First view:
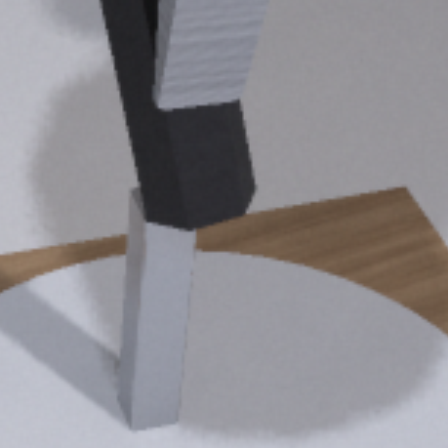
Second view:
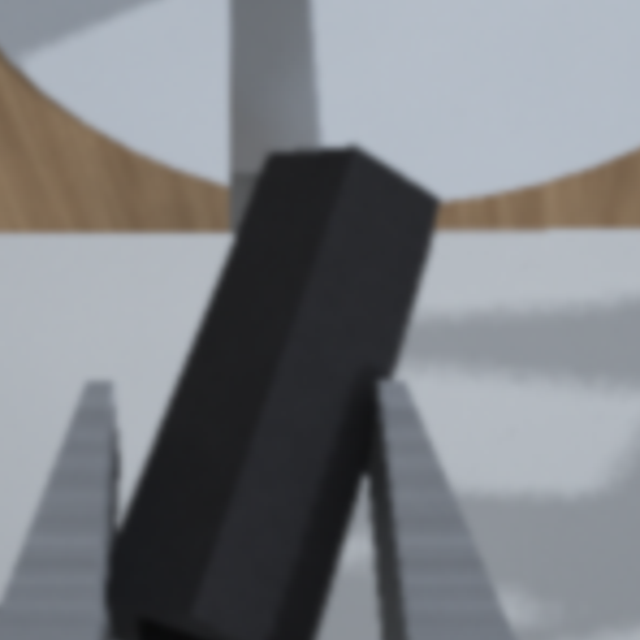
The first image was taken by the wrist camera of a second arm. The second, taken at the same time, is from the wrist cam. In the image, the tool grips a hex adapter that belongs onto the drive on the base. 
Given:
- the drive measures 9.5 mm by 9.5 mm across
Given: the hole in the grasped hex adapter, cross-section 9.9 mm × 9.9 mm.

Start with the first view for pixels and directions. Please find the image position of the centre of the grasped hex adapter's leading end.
[202, 207]

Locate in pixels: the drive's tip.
[163, 201]

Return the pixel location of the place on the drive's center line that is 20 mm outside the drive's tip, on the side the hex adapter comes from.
[170, 104]

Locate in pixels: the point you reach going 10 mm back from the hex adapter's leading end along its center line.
[191, 151]

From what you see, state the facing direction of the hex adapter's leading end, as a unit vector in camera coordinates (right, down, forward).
[0.23, 0.92, 0.33]

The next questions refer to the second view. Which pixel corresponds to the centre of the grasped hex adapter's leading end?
[351, 201]

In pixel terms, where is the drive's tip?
[275, 204]

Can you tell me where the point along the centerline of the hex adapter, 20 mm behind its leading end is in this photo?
[289, 381]

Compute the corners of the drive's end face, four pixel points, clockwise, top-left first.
[228, 172], [324, 171], [321, 234], [229, 235]

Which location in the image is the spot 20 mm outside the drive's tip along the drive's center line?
[281, 370]

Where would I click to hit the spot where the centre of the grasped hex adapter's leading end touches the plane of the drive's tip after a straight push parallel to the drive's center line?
[348, 175]

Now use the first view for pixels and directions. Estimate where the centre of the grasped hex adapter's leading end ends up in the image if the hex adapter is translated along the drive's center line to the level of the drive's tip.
[200, 223]

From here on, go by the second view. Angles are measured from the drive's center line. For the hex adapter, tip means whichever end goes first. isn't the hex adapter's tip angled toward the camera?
yes

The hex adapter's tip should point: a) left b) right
a

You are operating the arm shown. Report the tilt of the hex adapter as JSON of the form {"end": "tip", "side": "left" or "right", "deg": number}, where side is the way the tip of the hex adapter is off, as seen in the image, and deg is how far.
{"end": "tip", "side": "right", "deg": 19}

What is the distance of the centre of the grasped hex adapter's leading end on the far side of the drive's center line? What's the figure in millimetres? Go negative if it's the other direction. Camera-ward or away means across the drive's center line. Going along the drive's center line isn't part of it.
-4

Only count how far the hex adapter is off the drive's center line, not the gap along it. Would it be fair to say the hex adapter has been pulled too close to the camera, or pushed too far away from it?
pulled

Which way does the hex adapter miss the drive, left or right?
right

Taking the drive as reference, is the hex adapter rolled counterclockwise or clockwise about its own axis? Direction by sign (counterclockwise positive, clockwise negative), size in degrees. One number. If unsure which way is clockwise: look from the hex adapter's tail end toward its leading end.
-1

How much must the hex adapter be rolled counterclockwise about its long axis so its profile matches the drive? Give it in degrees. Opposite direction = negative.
1

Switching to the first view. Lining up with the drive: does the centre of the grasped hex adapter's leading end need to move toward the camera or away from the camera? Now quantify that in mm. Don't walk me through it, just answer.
5 mm away
